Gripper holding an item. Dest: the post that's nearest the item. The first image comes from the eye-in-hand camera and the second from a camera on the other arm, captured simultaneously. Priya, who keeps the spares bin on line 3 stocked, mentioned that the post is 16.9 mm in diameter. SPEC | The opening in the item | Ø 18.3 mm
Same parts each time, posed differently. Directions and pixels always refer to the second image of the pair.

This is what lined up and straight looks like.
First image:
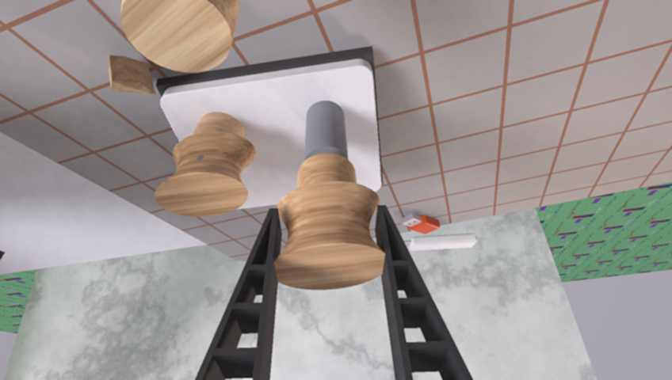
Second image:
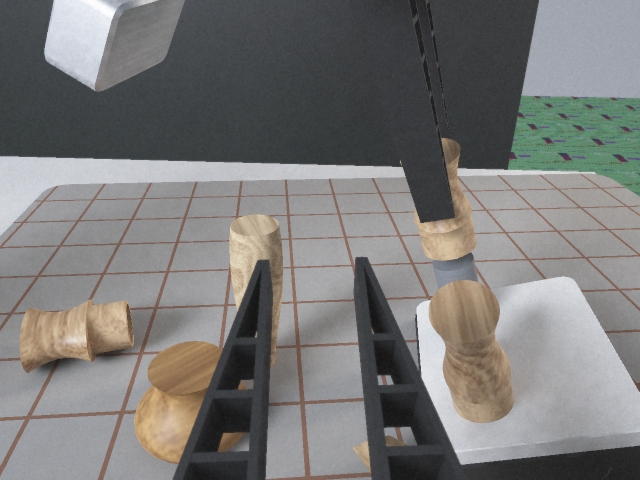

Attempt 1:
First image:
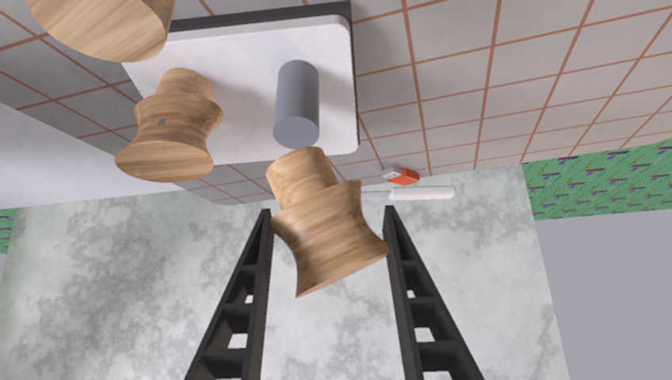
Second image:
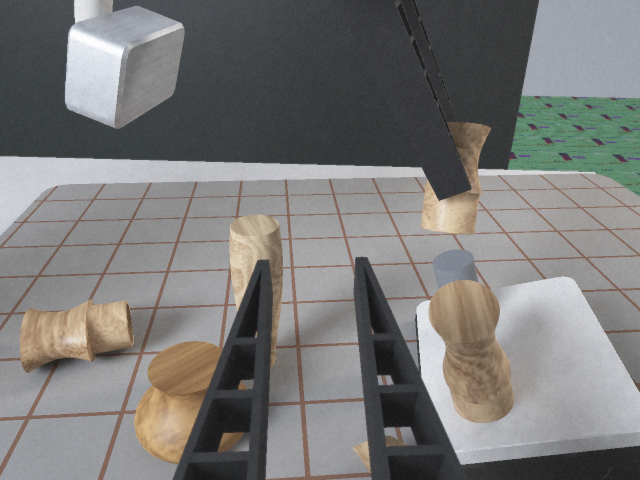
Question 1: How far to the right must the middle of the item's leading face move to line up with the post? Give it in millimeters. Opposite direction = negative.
-0.3
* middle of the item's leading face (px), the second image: [447, 230]
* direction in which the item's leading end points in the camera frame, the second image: [-0.10, 0.99, 0.12]
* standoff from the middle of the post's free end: 13.8 mm

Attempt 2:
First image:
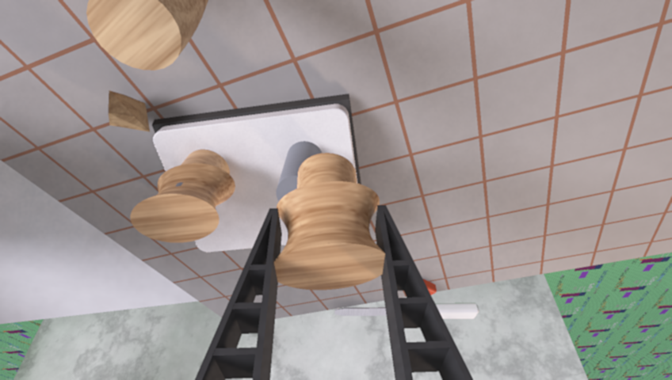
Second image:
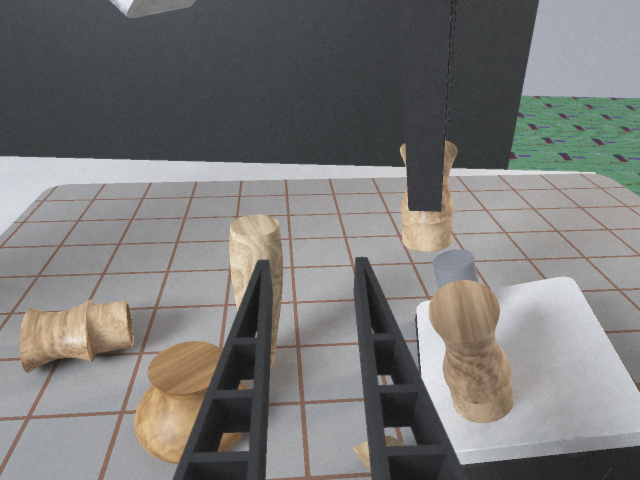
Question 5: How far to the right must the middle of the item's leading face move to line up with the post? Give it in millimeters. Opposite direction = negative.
+8.9
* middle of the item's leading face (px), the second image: [426, 241]
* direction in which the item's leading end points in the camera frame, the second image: [0.07, 0.90, 0.43]
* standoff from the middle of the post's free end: 4.1 mm

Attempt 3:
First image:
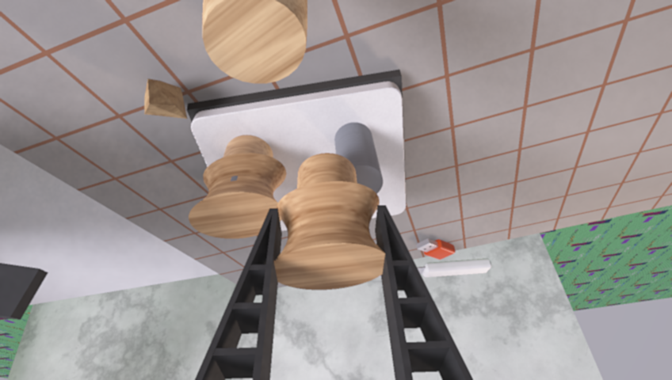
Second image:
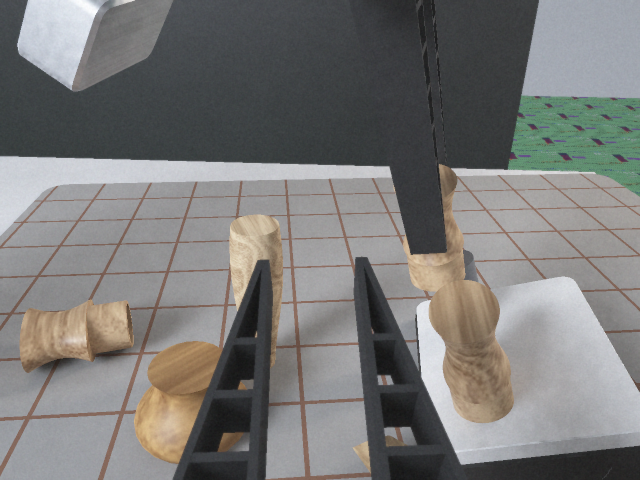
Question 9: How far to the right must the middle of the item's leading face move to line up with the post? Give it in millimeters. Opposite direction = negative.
+7.2
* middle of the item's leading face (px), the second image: [437, 276]
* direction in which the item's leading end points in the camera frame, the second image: [0.22, 0.86, 0.46]
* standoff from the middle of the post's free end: 1.0 mm

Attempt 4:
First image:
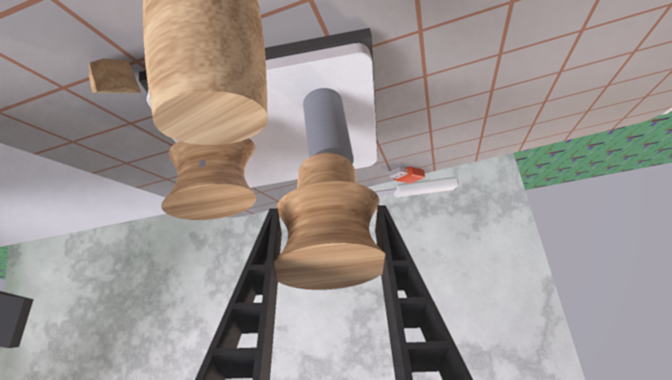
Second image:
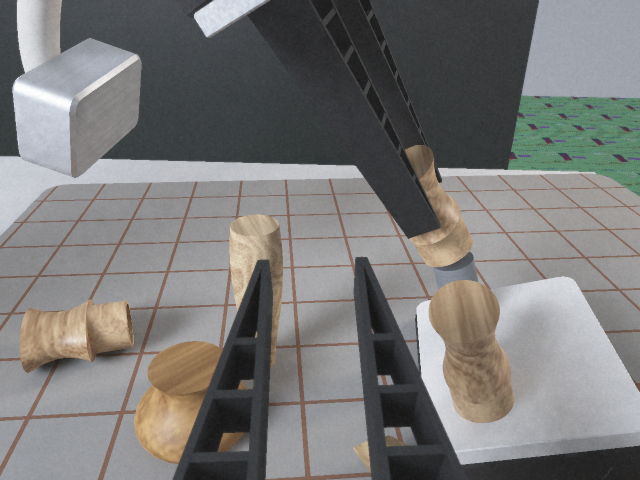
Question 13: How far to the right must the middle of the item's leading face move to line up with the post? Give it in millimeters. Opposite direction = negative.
+1.1
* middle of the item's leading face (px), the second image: [447, 250]
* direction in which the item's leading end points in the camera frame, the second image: [0.49, 0.76, 0.42]
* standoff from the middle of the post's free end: 6.5 mm

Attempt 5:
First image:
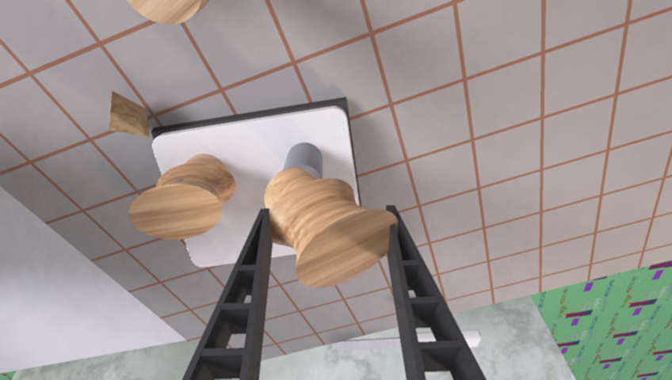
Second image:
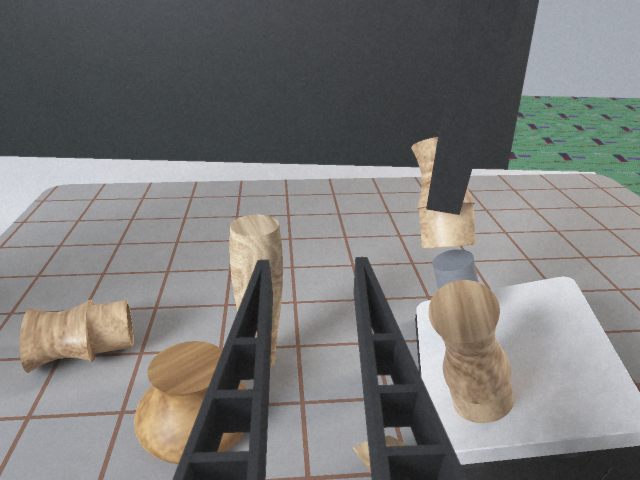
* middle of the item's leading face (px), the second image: [448, 246]
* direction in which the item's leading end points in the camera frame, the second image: [0.08, 1.00, -0.01]
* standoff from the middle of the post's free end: 8.4 mm
